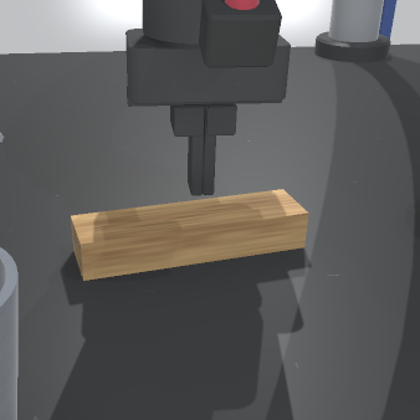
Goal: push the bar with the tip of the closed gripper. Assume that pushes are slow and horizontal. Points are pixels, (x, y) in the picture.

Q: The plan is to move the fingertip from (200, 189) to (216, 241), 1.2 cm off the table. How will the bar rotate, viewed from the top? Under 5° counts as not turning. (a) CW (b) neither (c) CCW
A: a
